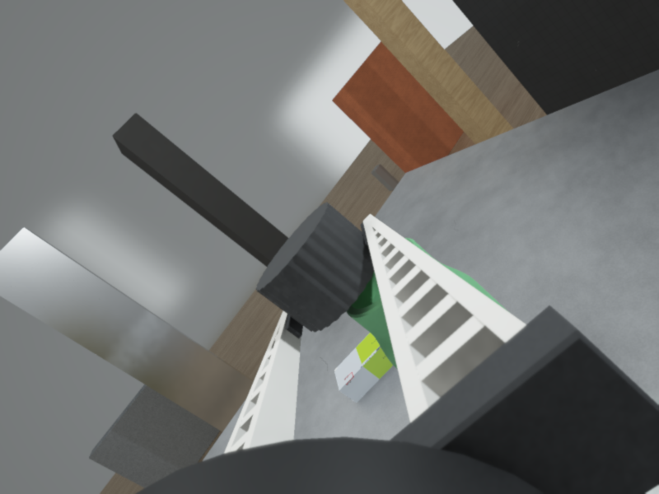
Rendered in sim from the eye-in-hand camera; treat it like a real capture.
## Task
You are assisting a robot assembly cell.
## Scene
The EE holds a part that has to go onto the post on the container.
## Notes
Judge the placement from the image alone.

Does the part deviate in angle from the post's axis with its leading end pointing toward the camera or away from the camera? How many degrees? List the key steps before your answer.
Leading end at [342, 286]
20 mm back along its center line: [306, 257]
If it were straight, that would be at [307, 257]
The difference has a component of 0.5 px away from the camera
At about 0.57 px/mm, that's 0.5 / 0.57 = 0.9 mm
Its tail end leans asin(0.9 / 20) = 3° that way, so its leading end points toward the camera
Answer: Toward, 3°
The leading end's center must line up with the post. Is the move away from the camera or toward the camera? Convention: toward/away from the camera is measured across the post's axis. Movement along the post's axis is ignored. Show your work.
Leading end at [342, 286], post at [377, 275]
Gap along the axis ≈ 5.2 mm
Pushed straight on, it lands at [351, 293]
Its miss has a component of 8.4 px away from the camera
Scale that way ≈ 0.94 px/mm
Offset = 8.4 / 0.94 = 8.9 mm
Answer: Toward
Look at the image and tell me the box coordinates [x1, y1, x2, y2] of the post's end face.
[345, 238, 414, 314]
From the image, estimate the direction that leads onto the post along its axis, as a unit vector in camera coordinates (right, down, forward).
[0.74, 0.62, 0.26]
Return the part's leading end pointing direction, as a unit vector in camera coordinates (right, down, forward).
[0.75, 0.62, 0.22]
